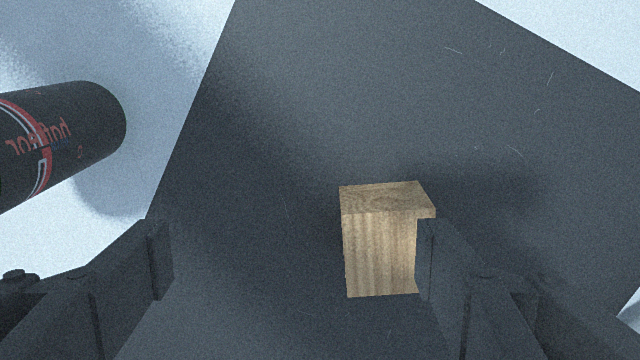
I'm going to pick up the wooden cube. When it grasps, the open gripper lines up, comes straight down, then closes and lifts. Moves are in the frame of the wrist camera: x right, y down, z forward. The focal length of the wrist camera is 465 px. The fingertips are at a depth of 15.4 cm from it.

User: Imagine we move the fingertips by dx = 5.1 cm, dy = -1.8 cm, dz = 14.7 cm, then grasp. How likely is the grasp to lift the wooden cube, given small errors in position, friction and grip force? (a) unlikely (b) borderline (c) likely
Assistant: c

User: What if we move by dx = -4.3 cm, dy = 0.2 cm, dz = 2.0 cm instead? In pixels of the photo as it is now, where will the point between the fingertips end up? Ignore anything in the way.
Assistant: [182, 245]

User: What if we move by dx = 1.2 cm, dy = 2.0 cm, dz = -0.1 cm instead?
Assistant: [328, 310]

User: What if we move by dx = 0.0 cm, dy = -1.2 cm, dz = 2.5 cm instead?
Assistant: [296, 208]

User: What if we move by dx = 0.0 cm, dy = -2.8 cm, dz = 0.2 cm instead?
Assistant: [292, 165]

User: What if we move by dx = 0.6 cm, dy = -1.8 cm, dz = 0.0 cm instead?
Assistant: [310, 196]

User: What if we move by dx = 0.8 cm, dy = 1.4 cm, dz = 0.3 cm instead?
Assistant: [315, 289]

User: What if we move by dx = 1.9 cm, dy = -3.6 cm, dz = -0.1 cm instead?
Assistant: [351, 139]

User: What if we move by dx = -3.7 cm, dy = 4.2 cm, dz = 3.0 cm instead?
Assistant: [204, 344]
